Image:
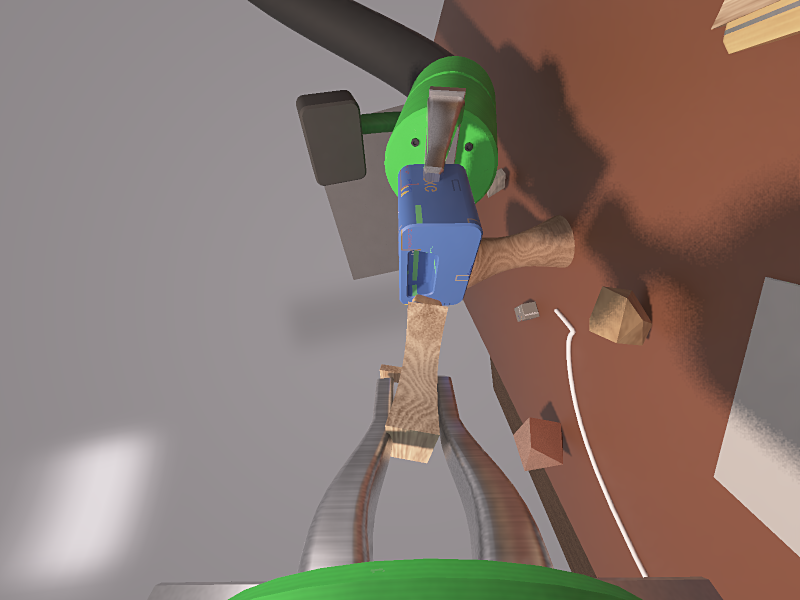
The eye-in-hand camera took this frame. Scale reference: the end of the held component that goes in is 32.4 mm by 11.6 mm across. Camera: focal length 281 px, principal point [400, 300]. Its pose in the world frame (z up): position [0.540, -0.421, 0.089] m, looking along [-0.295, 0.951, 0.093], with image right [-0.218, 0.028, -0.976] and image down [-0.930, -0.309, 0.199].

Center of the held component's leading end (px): [426, 317]
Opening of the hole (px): [421, 276]
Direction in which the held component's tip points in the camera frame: [0.16, -0.76, 0.63]
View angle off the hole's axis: 50°
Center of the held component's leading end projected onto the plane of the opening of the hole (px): [422, 270]
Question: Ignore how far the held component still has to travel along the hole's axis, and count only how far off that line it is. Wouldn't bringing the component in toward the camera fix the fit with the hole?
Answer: No
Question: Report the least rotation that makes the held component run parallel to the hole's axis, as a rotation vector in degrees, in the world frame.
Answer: [7, -6, -5]
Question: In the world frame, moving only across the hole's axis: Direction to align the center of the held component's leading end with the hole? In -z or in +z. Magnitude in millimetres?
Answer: 0.8 mm +z
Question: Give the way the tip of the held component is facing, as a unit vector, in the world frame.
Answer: [0.49, 0.84, -0.25]
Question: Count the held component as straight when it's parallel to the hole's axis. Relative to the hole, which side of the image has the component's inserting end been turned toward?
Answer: Right
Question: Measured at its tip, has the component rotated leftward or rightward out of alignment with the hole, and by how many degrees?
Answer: Rightward, 10°
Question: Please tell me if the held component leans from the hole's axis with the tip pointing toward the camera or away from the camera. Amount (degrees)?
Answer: 5° away
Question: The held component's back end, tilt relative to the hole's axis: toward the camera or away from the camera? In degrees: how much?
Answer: 5° toward
